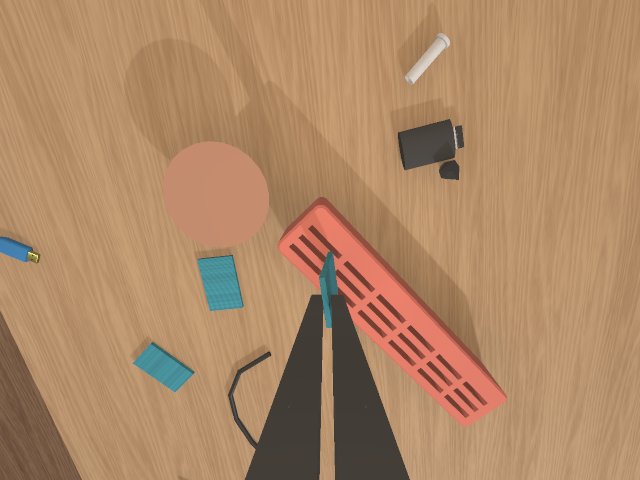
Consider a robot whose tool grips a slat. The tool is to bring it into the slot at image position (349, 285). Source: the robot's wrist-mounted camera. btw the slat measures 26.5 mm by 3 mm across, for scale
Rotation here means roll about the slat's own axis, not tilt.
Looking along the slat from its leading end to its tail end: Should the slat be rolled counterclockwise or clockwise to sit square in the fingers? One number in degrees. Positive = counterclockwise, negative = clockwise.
8

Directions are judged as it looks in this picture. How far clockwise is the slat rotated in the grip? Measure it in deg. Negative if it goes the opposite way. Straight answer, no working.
-8

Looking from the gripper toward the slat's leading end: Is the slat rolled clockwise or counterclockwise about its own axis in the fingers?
Counterclockwise
